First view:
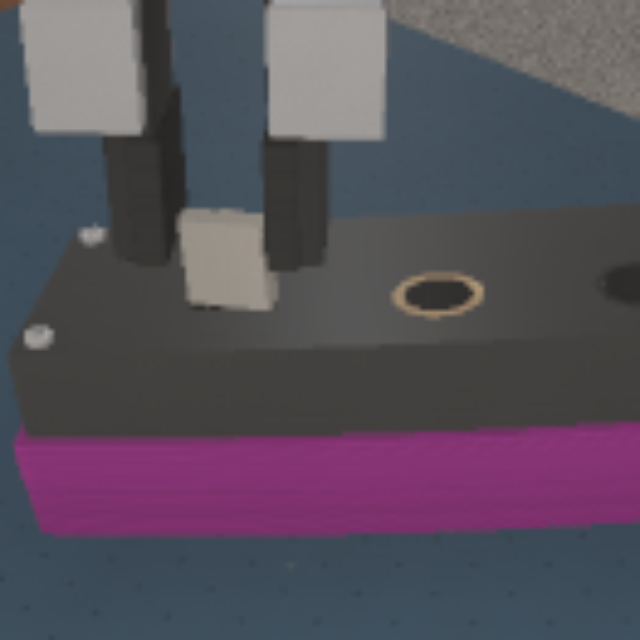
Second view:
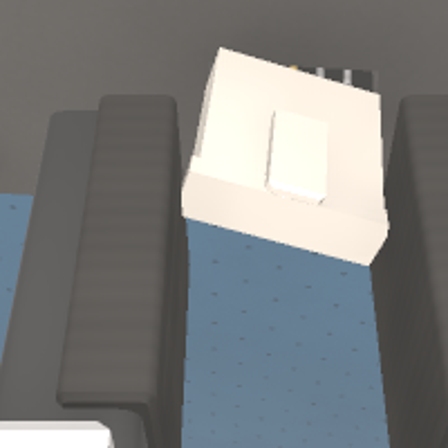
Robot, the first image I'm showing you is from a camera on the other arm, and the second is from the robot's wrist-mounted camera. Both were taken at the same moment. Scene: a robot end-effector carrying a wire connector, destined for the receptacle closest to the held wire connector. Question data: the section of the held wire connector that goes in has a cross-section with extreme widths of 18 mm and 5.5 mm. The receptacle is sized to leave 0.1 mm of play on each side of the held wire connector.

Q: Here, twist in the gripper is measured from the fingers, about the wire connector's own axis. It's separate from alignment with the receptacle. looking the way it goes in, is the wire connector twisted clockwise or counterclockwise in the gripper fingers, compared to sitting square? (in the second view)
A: clockwise

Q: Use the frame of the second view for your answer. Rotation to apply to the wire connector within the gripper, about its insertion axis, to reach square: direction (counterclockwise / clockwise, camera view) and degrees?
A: counterclockwise, 17°

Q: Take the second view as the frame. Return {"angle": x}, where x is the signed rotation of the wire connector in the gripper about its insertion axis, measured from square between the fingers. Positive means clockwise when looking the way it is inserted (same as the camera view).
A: {"angle": 17}

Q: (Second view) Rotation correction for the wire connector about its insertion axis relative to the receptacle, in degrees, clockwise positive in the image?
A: -16
